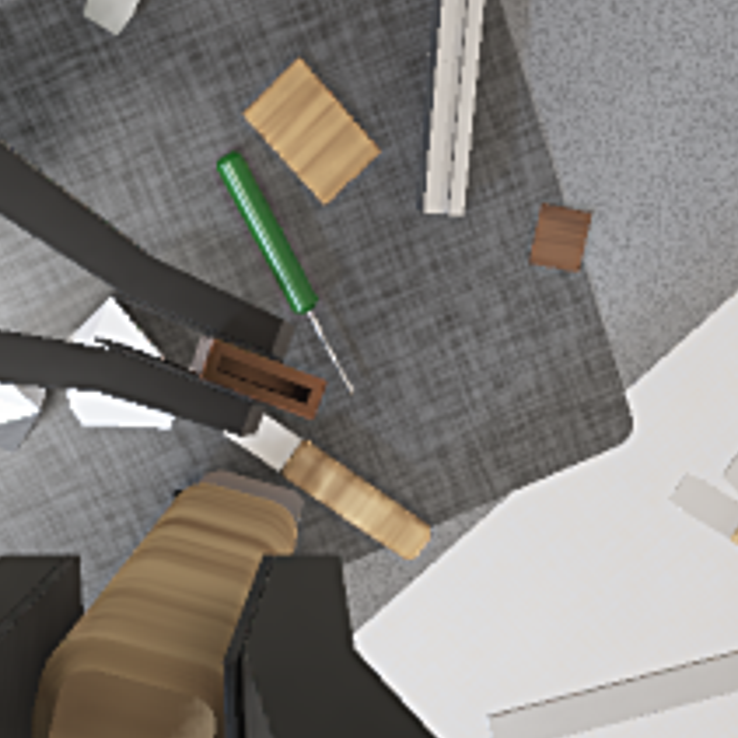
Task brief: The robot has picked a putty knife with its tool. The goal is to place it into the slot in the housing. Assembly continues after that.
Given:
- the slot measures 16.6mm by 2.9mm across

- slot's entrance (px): (264, 379)
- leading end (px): (258, 483)
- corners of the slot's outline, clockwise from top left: (221, 354), (312, 389), (306, 404), (215, 370)
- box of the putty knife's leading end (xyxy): [219, 470, 297, 496]
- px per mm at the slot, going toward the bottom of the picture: 5.9
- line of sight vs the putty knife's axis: 12.6°
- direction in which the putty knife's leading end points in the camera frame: [-0.01, -0.26, 0.97]

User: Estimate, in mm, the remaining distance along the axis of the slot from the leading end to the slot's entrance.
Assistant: Hard to tell from nearly end-on: roughly 3 to 26 mm. A side view would help.
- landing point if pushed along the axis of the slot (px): (248, 469)

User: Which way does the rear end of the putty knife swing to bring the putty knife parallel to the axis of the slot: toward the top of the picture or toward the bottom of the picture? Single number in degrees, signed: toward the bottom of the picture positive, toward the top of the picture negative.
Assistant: -3.3

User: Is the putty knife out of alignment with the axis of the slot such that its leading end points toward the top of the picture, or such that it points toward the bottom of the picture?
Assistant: up

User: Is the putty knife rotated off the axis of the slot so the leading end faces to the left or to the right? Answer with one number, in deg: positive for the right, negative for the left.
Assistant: +11.3

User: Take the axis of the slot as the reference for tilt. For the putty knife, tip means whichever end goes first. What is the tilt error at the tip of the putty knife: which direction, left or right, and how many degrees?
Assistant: Right, 11.3°

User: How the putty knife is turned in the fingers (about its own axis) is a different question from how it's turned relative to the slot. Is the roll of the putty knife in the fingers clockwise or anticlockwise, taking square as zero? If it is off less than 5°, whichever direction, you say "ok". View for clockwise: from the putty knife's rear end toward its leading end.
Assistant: clockwise

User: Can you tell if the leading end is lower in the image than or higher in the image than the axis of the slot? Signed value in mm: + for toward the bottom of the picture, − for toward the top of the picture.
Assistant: +15.4

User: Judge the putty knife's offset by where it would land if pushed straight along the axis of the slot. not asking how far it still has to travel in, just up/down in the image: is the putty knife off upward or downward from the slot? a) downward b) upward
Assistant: a

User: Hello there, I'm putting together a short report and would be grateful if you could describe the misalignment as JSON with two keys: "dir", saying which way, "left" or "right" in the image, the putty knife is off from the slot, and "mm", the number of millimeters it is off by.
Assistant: {"dir": "left", "mm": 3.2}

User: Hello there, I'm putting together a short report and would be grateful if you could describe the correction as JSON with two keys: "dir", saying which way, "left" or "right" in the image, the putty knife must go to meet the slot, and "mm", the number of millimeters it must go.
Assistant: {"dir": "right", "mm": 3.2}
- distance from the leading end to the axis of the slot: 15.7 mm
